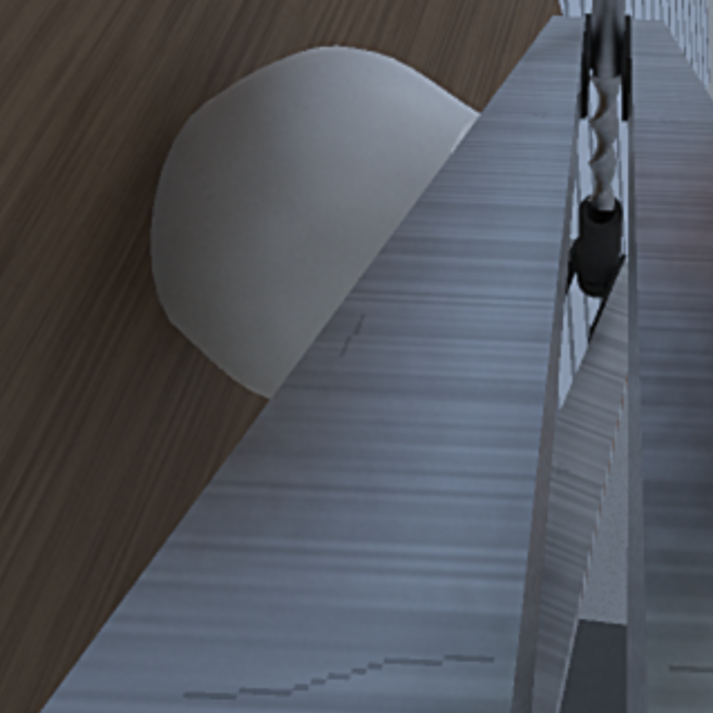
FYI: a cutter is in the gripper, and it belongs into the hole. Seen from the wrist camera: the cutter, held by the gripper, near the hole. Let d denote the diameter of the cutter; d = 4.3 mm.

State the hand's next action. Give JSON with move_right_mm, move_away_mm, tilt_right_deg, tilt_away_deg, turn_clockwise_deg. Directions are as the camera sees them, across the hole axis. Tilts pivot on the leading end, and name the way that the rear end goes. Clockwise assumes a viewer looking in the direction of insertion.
{"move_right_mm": 0.1, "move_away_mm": 0.1, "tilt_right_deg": 0, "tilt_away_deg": 0, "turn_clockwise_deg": 0}
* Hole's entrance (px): [600, 210]
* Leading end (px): [600, 204]
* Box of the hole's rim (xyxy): [586, 198, 615, 224]
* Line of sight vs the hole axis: 30°
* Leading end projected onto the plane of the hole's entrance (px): [600, 211]
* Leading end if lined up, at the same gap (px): [601, 203]
